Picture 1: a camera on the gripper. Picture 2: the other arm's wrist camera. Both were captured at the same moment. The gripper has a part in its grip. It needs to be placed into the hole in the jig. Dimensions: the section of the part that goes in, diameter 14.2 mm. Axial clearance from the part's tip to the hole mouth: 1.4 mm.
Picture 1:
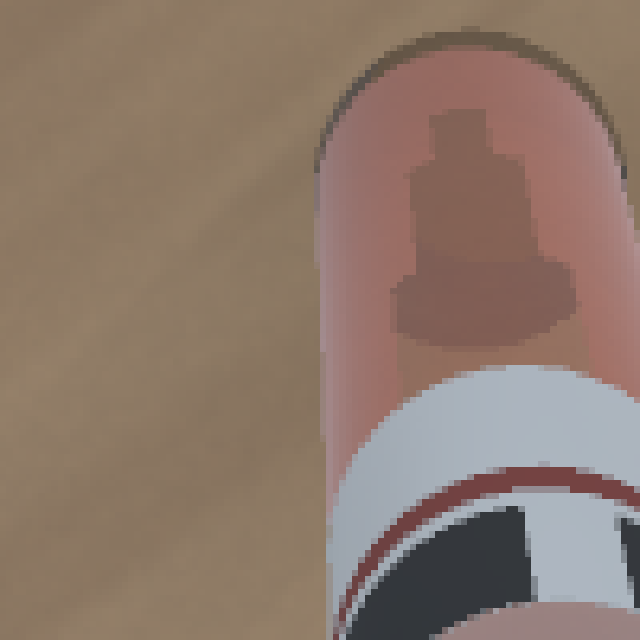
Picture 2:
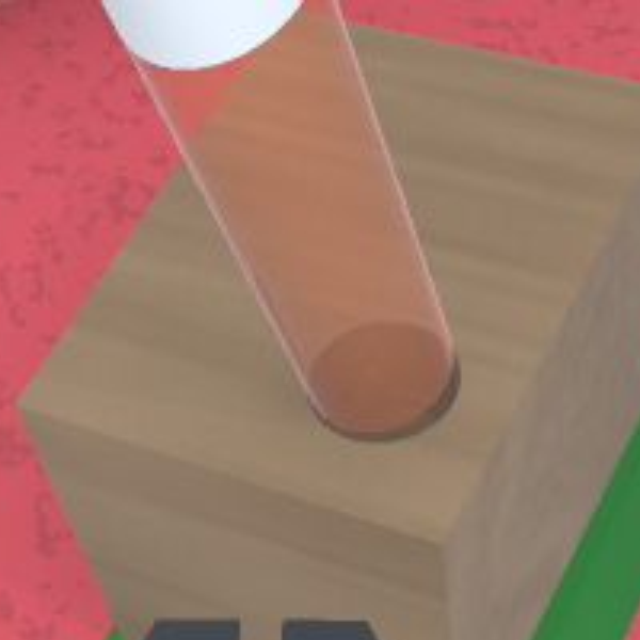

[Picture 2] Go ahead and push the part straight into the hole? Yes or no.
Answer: No. Swing the part's back end 9 deg right and 8 deg farther from the camera, pivoting on its tip. Then push it straight in.
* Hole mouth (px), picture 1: [470, 191]
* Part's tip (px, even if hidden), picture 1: [468, 194]
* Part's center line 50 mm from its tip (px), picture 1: [521, 561]
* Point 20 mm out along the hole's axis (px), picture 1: [456, 227]
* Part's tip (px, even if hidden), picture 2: [381, 370]
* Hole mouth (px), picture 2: [383, 381]
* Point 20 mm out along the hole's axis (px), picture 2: [362, 223]
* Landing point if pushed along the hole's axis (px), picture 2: [382, 380]
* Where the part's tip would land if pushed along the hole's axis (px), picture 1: [469, 192]

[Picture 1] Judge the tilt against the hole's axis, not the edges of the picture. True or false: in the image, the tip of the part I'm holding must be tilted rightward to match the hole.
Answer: True

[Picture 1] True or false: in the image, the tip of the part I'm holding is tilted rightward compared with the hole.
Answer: False
